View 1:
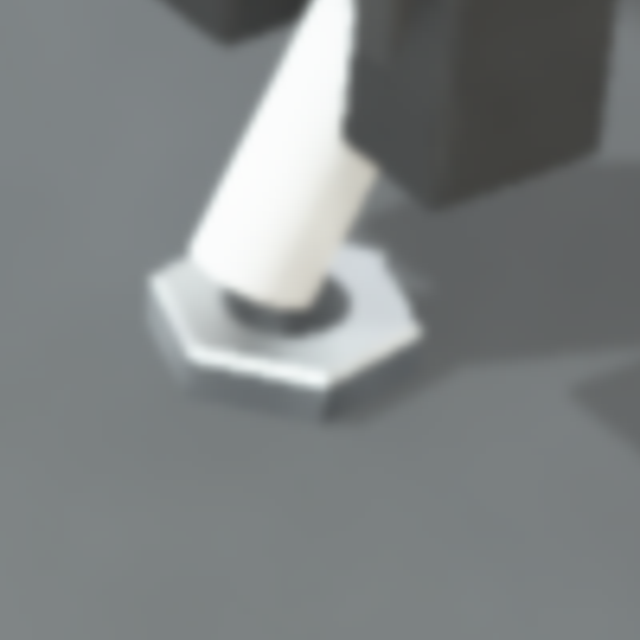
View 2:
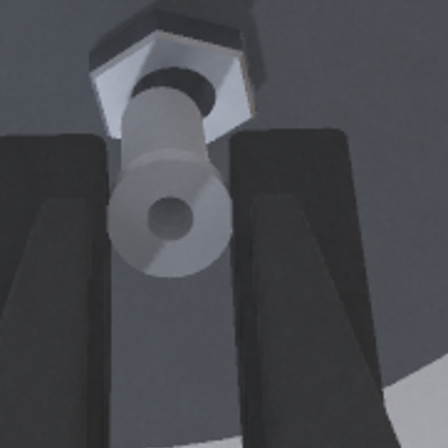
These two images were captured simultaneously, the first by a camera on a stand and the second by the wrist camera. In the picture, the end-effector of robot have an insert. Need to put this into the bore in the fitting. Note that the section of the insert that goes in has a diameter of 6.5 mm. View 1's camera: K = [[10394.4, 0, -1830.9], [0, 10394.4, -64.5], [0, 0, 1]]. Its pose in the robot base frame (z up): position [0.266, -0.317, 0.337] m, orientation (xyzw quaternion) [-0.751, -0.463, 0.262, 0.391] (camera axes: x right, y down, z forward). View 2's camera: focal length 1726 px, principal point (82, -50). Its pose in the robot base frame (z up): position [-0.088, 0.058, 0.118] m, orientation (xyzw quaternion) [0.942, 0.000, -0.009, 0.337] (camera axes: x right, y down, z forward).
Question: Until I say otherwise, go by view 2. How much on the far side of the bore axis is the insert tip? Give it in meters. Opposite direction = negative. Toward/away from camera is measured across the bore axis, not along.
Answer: 0.0016

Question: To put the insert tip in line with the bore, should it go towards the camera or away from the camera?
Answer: Towards

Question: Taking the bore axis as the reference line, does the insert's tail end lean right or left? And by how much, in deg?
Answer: Right, 1°

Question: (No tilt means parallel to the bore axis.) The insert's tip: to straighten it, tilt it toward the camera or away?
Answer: Toward, by 25°.

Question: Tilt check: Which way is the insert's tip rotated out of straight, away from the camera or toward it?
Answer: The tip is rotated 25° away from the camera.
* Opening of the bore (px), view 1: (285, 299)
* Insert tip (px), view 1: (251, 274)
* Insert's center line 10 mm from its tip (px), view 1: (334, 109)
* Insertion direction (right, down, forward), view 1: [0.03, 0.83, 0.56]
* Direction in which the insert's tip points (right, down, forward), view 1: [-0.35, 0.86, 0.36]
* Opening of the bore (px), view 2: (173, 98)
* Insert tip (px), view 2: (161, 126)
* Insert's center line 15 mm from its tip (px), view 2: (168, 199)
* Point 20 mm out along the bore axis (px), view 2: (180, 296)
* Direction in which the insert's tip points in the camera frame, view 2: [0.01, -0.25, 0.97]
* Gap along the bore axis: 0.0015 m
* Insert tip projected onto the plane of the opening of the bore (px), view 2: (161, 112)
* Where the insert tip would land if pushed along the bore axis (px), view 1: (249, 298)
